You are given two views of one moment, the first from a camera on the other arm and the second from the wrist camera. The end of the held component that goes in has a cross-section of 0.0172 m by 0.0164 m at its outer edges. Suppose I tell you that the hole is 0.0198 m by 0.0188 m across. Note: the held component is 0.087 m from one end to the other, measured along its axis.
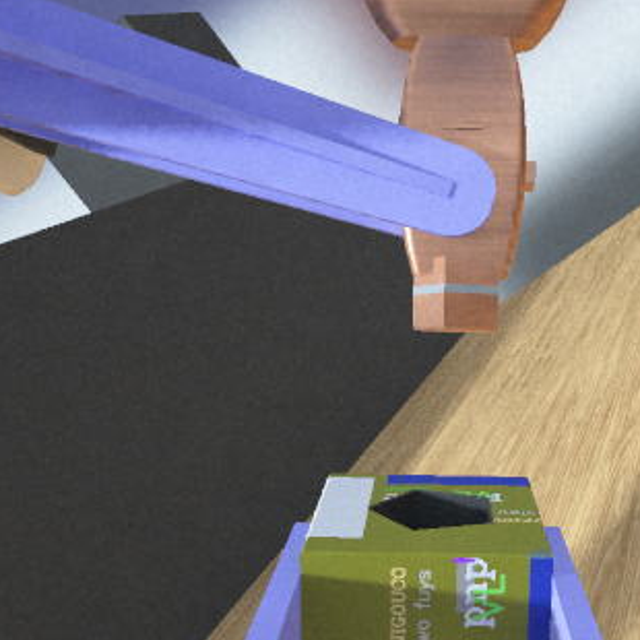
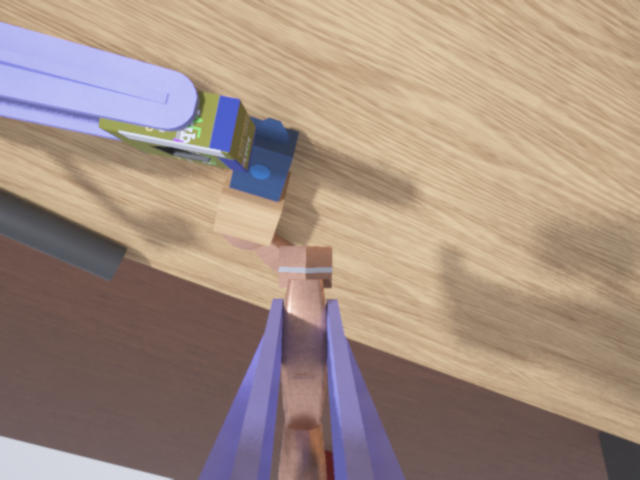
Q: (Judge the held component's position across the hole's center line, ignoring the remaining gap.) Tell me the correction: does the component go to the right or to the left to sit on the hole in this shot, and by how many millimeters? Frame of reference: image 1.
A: To the left, 3 millimeters
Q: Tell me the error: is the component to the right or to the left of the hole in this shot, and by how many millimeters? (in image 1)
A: To the right, 3 millimeters
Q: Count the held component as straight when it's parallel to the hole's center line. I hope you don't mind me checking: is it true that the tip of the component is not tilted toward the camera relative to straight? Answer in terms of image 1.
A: No
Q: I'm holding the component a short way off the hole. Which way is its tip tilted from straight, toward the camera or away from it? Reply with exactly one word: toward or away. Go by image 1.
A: toward
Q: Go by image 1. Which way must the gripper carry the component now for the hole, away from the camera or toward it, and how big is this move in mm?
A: Toward the camera, 45 mm.
